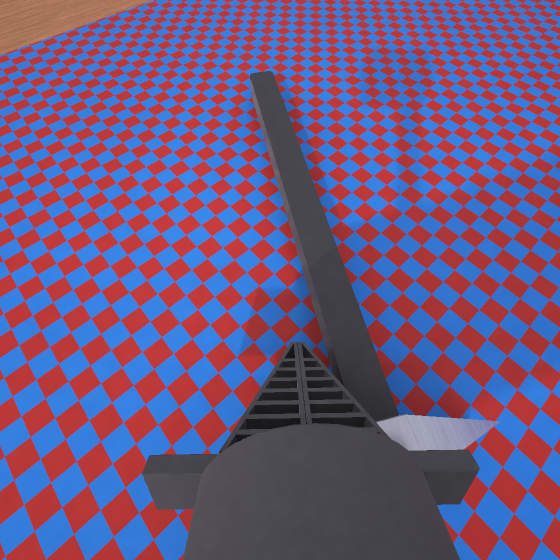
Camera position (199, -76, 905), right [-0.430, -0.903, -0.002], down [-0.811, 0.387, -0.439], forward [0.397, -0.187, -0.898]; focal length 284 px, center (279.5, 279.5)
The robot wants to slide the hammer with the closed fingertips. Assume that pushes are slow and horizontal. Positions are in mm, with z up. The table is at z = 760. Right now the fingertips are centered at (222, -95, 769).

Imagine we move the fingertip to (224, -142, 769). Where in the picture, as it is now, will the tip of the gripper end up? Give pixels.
(377, 306)

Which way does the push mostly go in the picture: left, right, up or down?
right

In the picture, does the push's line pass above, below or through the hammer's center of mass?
Above it

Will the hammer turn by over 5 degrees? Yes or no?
Yes
